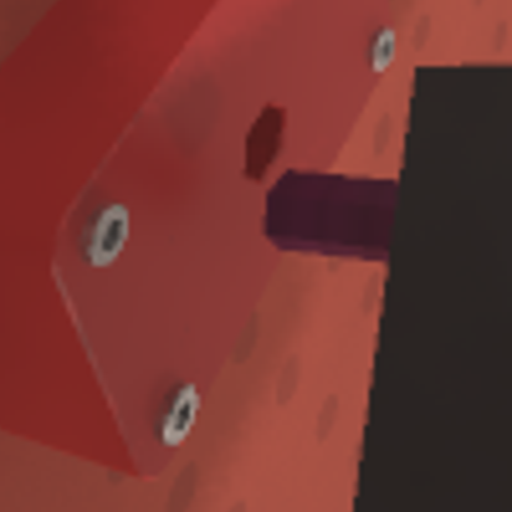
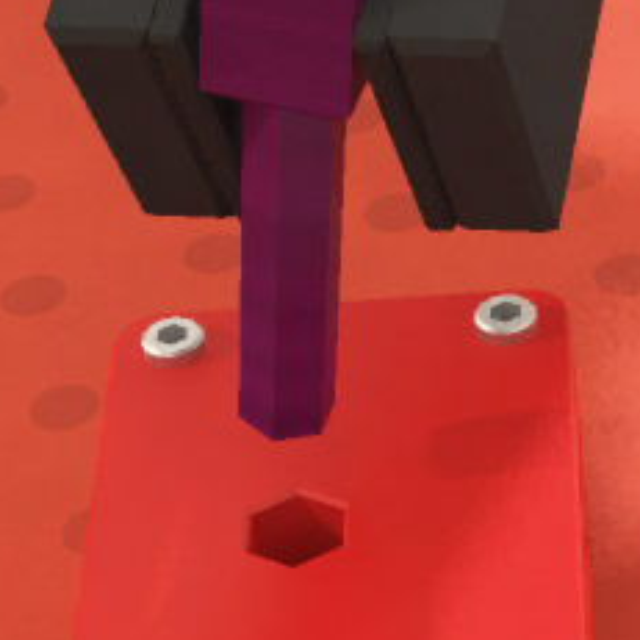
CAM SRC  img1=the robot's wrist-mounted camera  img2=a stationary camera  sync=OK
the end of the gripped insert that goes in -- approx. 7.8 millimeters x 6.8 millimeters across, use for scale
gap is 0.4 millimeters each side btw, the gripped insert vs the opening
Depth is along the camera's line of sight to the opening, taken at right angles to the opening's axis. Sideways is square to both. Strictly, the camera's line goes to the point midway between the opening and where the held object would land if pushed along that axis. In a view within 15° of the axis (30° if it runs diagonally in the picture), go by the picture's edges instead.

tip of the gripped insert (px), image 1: (283, 209)
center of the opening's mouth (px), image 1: (265, 142)
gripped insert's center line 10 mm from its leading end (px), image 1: (362, 218)
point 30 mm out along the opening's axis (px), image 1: (507, 200)
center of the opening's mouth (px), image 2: (295, 526)
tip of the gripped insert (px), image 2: (286, 410)
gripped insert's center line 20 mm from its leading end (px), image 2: (292, 209)
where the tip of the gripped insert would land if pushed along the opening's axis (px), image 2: (296, 469)
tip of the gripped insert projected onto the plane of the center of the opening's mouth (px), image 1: (233, 196)

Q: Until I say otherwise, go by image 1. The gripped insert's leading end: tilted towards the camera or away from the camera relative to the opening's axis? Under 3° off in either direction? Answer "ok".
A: away

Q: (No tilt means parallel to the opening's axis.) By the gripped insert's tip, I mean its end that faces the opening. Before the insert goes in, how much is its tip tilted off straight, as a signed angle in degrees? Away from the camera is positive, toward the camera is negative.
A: +6°

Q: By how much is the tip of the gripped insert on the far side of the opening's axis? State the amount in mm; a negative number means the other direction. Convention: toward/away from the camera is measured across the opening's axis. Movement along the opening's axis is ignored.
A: -3.6

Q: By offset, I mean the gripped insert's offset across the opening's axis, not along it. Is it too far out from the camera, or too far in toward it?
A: Too far in toward the camera, 3.6 mm.

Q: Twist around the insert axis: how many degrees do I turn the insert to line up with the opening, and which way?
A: 14°, counterclockwise

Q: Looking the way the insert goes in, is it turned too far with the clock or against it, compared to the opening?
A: With it

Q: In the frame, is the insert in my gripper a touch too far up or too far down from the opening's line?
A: down

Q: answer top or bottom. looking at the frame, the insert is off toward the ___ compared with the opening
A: bottom

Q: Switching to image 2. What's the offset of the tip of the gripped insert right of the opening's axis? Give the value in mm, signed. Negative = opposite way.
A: 0.9

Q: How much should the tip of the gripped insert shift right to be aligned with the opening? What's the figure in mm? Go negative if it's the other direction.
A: -0.9

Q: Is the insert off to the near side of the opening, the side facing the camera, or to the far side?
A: far

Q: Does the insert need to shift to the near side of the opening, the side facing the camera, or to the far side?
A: near
